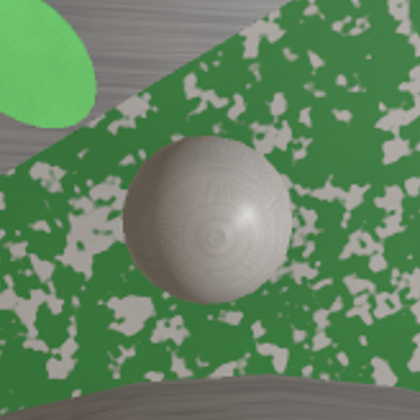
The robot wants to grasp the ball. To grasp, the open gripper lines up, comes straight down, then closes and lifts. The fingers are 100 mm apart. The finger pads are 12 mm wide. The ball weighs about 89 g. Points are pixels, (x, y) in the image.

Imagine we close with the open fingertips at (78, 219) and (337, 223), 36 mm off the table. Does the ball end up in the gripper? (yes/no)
yes
